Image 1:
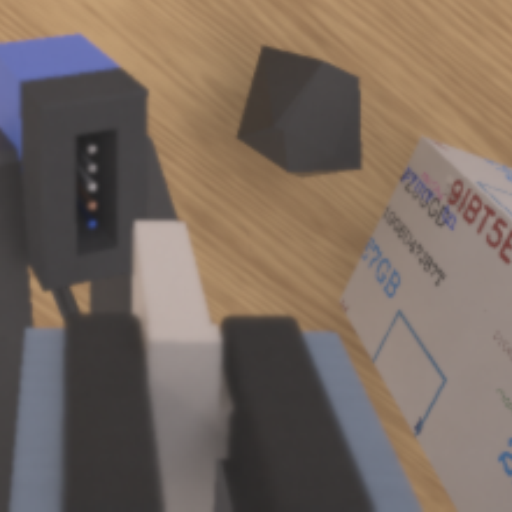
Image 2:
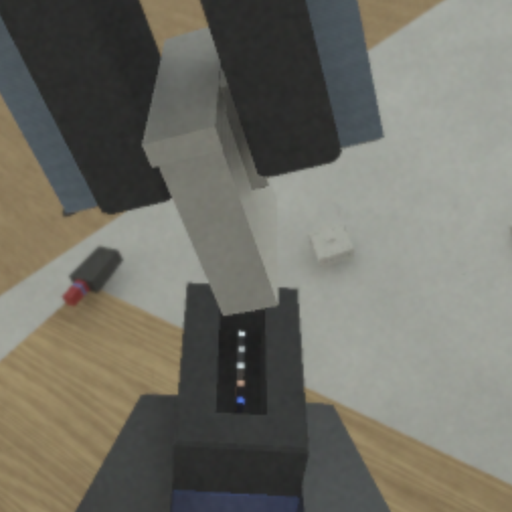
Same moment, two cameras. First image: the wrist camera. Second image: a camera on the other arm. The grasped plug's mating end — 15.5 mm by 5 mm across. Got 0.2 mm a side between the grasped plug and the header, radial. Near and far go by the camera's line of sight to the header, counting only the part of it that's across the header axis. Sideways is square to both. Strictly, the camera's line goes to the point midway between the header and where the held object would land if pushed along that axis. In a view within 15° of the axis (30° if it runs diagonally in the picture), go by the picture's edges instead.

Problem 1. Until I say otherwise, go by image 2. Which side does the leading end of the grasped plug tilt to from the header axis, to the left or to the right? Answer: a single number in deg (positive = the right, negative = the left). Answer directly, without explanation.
+20

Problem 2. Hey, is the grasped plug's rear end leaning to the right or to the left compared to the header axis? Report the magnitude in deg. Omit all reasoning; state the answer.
20° left

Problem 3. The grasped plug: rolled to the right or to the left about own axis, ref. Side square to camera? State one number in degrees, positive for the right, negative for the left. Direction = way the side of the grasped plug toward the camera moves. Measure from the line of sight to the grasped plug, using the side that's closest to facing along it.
-14

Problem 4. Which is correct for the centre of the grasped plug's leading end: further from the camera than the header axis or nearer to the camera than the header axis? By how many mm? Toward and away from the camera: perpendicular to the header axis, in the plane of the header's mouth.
2 mm nearer
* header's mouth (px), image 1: (96, 192)
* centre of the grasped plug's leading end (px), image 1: (157, 289)
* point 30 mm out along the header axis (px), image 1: (226, 356)
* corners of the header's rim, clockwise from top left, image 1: (75, 135), (117, 128), (117, 247), (76, 256)
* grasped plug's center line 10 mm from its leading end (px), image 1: (168, 356)
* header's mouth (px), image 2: (242, 356)
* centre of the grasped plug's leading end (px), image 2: (252, 255)
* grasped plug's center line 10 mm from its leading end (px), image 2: (221, 170)
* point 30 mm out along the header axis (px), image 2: (266, 122)
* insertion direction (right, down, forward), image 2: [-0.03, 0.72, 0.70]
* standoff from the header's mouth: 17 mm
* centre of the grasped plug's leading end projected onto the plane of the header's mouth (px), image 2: (240, 370)
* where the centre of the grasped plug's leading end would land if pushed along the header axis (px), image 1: (96, 208)
